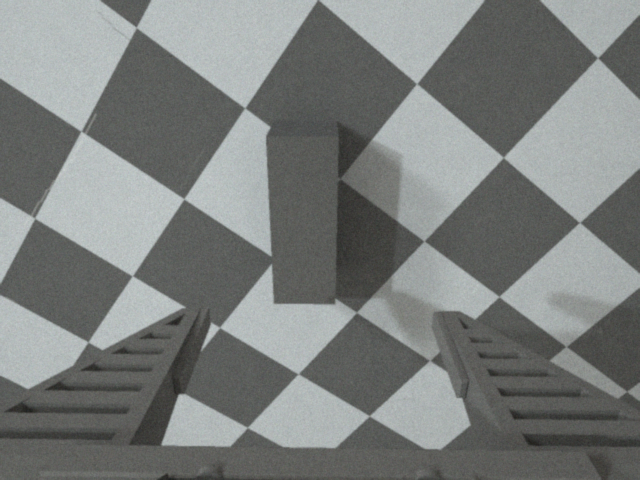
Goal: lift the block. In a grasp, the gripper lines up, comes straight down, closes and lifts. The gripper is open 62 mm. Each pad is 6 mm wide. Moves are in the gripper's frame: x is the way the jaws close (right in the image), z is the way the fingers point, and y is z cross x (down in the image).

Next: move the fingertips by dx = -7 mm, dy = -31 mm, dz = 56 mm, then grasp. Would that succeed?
Yes

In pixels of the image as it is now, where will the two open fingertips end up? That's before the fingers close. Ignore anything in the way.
[217, 157] and [388, 159]

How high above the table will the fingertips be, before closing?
14 mm

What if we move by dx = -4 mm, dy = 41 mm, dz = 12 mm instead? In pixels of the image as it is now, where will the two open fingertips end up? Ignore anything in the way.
[216, 395] and [398, 398]

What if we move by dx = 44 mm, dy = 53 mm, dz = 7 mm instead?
[357, 434] and [539, 437]
